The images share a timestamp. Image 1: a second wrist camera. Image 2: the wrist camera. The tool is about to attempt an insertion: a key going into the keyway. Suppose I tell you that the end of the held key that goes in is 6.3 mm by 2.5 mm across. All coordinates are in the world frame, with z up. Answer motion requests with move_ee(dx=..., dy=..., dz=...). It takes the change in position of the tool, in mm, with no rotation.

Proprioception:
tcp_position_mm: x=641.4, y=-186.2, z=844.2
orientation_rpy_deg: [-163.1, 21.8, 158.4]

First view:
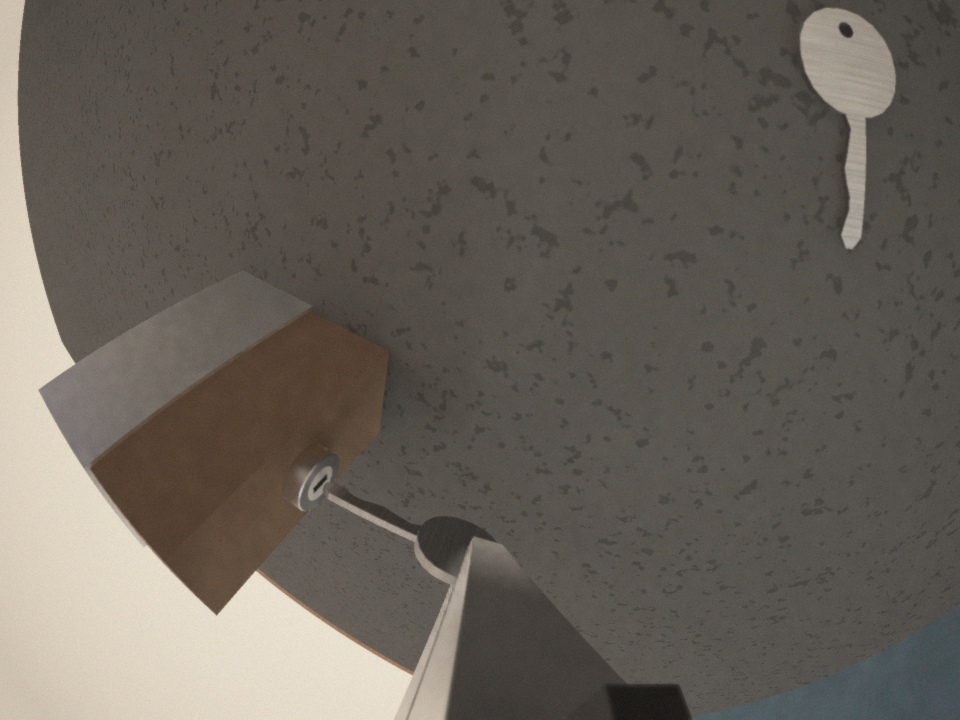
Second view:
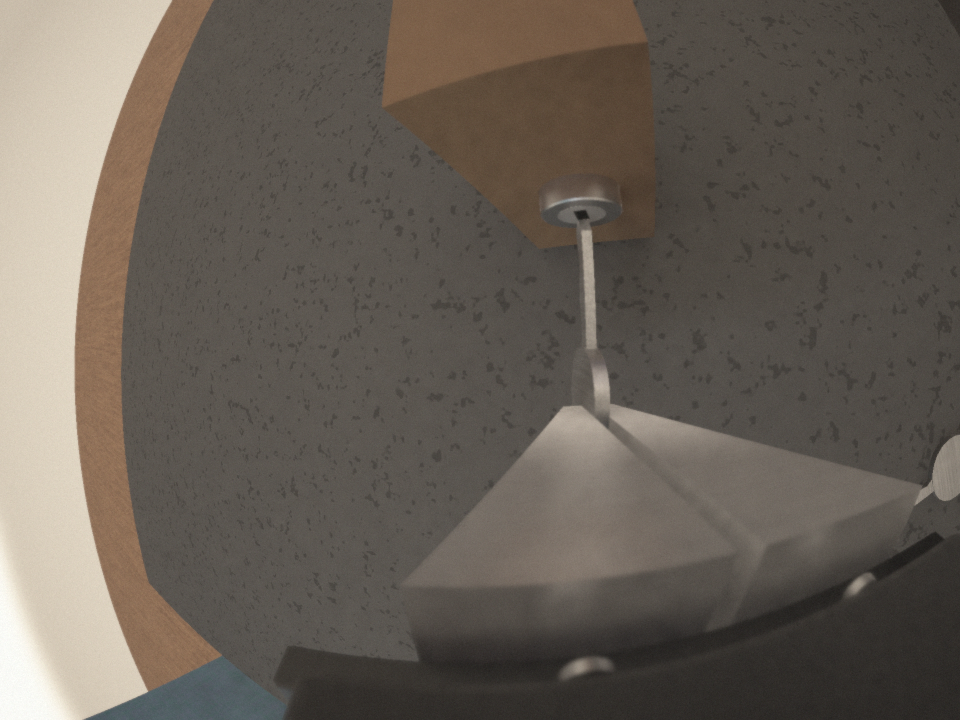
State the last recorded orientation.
[-163.1, 21.8, 158.4]
